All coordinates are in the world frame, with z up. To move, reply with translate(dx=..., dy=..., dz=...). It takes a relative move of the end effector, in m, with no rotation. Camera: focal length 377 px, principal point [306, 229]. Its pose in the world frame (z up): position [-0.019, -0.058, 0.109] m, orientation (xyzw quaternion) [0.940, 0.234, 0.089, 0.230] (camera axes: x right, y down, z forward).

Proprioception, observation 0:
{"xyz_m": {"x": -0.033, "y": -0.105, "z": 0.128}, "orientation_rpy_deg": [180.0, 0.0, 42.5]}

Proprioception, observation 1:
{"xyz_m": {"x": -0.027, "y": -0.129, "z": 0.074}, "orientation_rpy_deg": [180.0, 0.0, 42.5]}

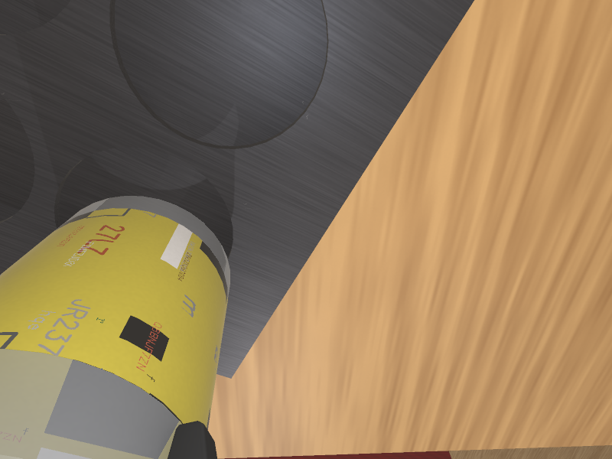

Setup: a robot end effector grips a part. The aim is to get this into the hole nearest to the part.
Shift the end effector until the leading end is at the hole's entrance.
translate(dx=-0.006, dy=0.006, dz=-0.012)
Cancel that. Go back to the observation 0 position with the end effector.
translate(dx=-0.006, dy=0.024, dz=0.054)
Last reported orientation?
[180.0, 0.0, 42.5]
